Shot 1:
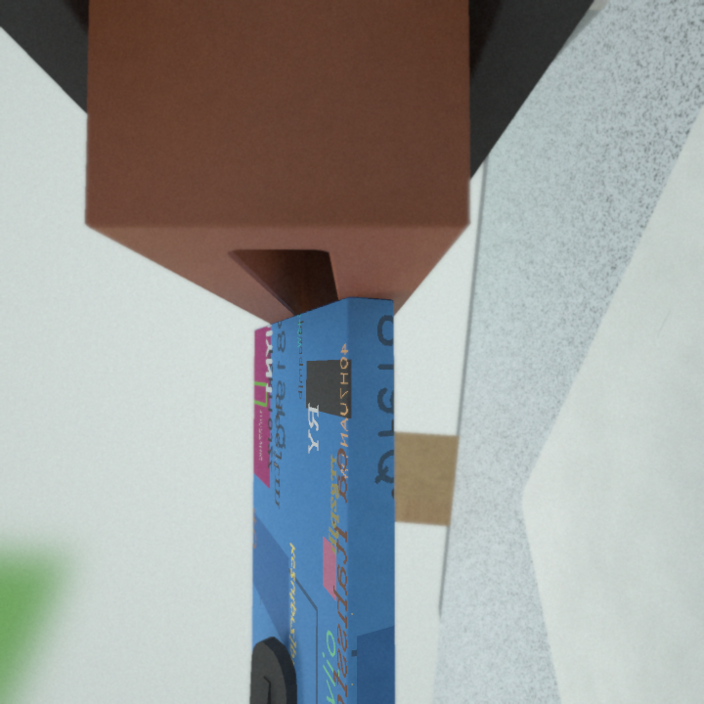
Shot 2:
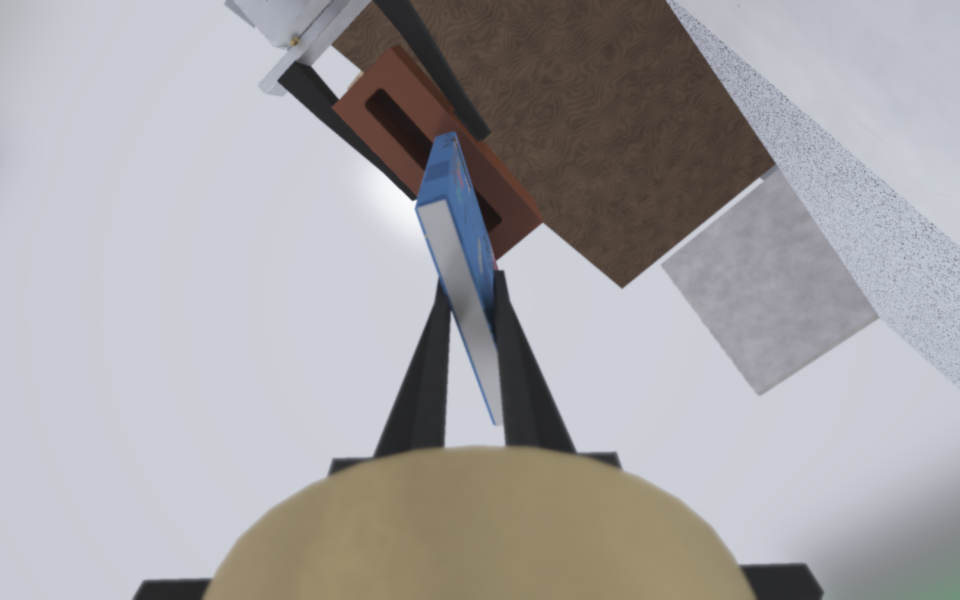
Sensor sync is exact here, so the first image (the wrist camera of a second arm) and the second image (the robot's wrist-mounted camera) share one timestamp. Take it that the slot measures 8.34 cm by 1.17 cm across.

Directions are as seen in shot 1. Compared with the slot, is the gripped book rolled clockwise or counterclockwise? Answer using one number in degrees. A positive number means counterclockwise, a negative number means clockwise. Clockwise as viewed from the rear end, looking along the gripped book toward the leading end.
-25
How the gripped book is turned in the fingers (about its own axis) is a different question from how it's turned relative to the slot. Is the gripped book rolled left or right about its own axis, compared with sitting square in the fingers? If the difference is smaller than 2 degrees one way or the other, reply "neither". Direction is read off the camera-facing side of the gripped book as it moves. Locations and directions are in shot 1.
left
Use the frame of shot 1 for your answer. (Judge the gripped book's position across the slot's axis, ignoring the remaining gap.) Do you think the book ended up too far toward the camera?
No
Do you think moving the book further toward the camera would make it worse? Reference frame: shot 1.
No
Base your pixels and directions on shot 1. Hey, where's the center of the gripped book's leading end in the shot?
(304, 319)
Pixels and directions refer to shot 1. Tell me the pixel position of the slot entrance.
(310, 302)
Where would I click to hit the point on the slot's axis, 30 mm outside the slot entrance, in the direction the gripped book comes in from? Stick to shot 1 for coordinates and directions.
(310, 446)
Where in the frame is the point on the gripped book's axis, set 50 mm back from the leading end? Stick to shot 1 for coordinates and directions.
(303, 502)
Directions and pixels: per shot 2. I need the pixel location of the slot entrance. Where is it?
(436, 165)
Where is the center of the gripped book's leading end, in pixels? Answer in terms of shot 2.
(470, 215)
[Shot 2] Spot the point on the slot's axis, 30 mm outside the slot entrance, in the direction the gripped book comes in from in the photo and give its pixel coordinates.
(432, 180)
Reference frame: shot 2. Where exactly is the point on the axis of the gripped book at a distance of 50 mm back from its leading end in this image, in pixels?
(471, 252)
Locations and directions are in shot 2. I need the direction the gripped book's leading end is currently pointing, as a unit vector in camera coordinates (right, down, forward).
[-0.02, -0.44, 0.90]
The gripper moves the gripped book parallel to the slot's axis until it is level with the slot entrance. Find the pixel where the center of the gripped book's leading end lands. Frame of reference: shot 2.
(470, 215)
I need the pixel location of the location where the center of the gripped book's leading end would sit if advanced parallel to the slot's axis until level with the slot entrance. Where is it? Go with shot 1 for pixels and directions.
(304, 318)
